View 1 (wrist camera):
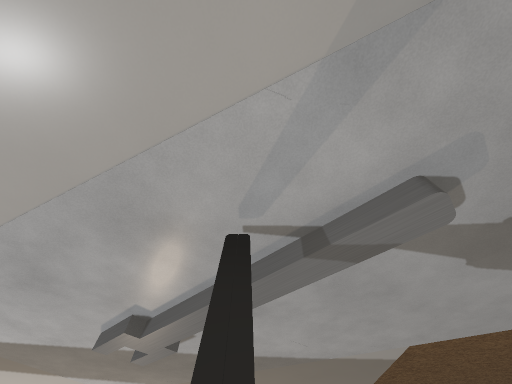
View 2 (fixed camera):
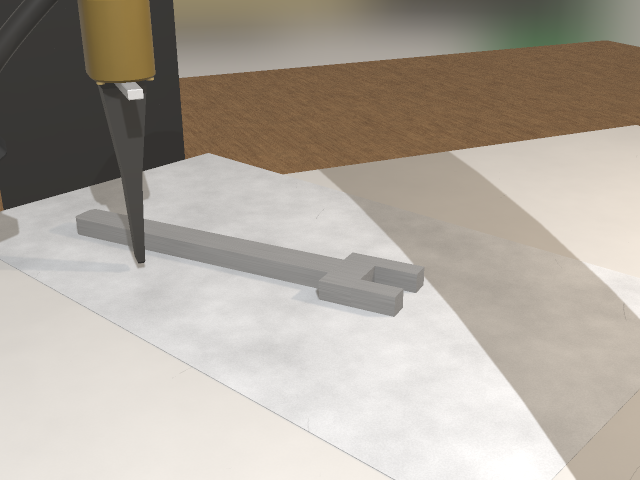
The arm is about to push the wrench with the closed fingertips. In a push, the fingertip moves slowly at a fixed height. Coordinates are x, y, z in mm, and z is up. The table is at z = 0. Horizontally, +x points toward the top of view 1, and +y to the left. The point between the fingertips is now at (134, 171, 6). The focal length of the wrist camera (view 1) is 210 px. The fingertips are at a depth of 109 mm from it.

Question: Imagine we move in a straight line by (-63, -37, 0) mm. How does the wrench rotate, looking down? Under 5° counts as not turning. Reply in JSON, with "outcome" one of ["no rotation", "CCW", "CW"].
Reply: {"outcome": "CW"}
